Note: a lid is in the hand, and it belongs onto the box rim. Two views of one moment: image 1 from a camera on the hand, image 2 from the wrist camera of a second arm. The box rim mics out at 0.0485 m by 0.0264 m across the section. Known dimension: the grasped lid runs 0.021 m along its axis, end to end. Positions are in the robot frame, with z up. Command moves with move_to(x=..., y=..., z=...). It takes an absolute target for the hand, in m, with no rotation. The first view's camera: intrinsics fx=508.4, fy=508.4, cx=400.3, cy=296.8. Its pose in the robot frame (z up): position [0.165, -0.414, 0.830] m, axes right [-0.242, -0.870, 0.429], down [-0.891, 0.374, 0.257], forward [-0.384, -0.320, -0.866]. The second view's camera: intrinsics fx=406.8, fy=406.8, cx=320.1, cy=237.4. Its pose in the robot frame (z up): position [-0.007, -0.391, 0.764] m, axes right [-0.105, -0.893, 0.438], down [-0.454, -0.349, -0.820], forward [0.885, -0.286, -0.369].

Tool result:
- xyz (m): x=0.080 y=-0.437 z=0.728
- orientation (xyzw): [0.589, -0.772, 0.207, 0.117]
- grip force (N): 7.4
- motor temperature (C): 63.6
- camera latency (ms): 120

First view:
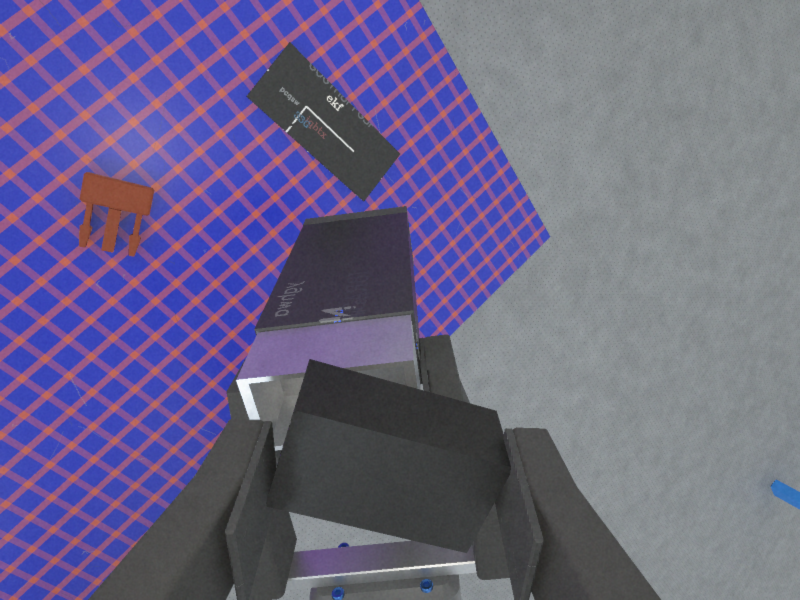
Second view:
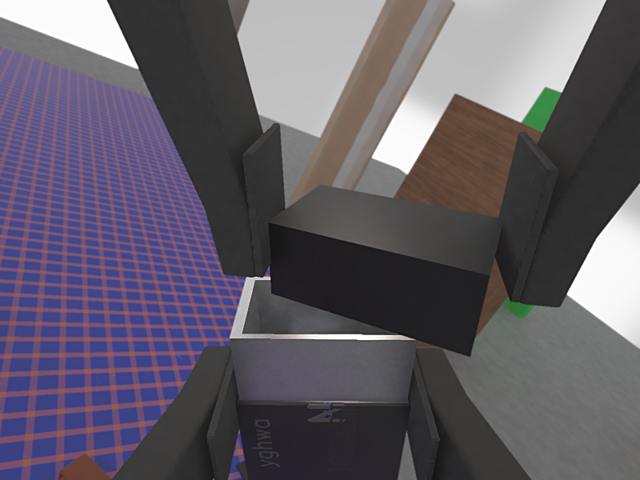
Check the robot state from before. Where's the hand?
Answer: x=0.080 y=-0.437 z=0.728
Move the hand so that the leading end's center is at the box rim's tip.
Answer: move_to(x=0.085, y=-0.427, z=0.715)
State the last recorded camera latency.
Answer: 120 ms
